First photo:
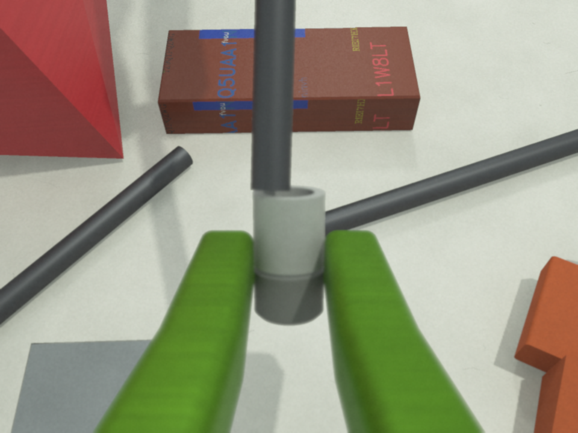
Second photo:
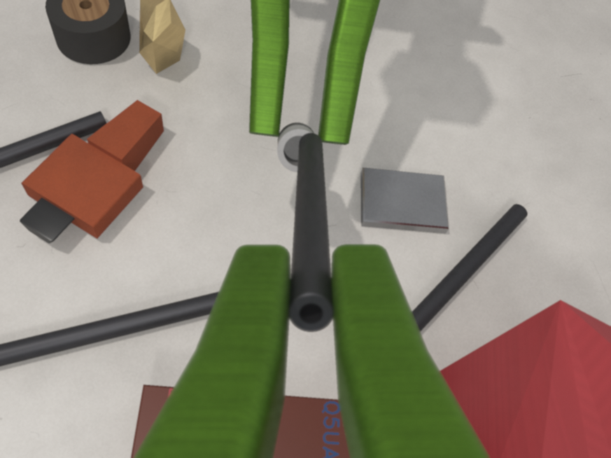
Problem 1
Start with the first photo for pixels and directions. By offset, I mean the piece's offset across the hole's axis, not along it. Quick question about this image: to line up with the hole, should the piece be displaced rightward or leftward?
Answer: It should be displaced rightward.
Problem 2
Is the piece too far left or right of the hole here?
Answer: left
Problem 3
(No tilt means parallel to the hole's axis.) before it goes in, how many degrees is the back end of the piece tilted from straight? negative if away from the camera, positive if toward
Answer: -9°
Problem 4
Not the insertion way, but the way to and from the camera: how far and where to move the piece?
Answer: 2.5 mm farther from the camera
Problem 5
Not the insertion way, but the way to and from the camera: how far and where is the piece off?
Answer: 2.5 mm too close to the camera
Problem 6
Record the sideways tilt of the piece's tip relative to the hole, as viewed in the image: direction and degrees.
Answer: Left, 2°
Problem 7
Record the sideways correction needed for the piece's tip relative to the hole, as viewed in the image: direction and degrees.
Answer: Right, 2°
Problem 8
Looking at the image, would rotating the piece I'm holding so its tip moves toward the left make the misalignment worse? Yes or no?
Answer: Yes
